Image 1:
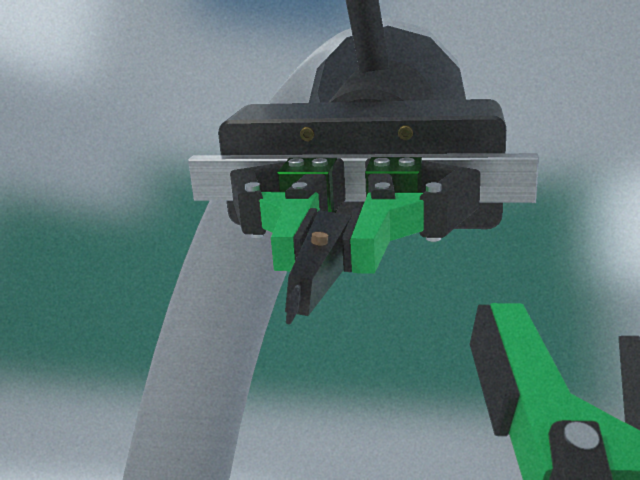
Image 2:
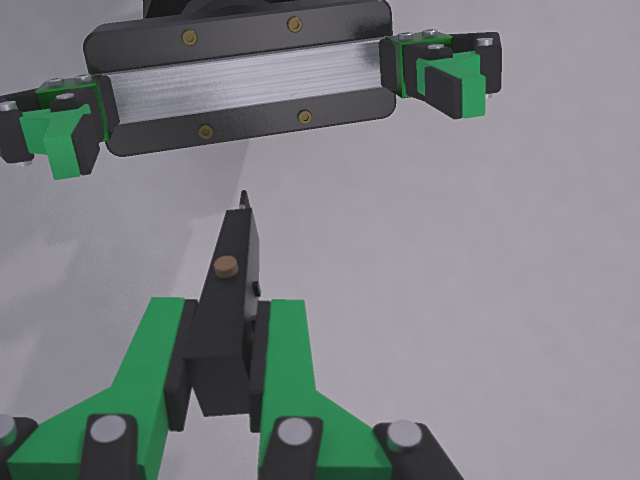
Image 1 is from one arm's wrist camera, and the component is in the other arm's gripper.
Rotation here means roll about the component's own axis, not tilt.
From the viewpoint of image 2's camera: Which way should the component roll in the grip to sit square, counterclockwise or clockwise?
clockwise
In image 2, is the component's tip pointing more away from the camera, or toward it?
away
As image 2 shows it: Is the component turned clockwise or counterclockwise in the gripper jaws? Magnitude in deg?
counterclockwise, 9 degrees
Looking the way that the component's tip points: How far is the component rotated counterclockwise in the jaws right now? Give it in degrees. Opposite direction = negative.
9
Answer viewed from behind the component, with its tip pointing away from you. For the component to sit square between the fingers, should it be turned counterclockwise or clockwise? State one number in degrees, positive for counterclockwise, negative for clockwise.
-9
